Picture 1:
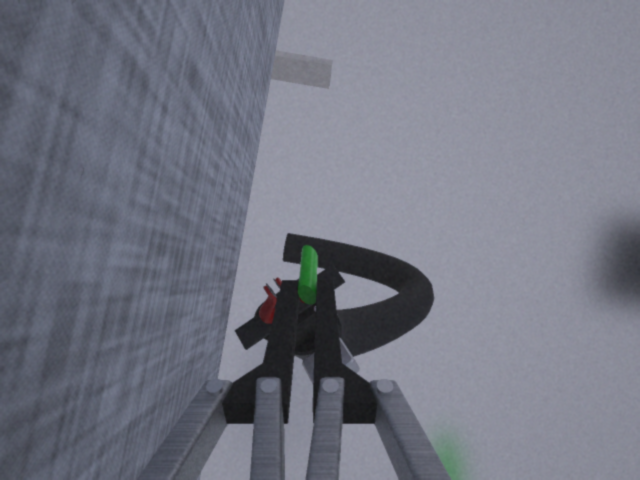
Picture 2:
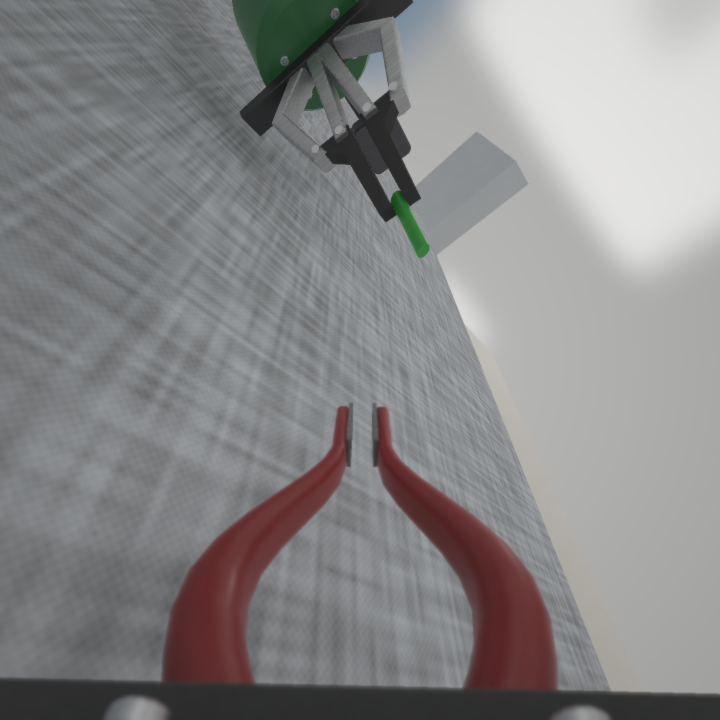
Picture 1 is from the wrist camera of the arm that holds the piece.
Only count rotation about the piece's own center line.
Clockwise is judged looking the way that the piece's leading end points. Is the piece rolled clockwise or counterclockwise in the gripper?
counterclockwise
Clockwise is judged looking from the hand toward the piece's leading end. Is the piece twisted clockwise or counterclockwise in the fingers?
counterclockwise
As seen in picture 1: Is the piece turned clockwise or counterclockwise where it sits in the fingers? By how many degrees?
counterclockwise, 30°
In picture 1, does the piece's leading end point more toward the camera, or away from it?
away
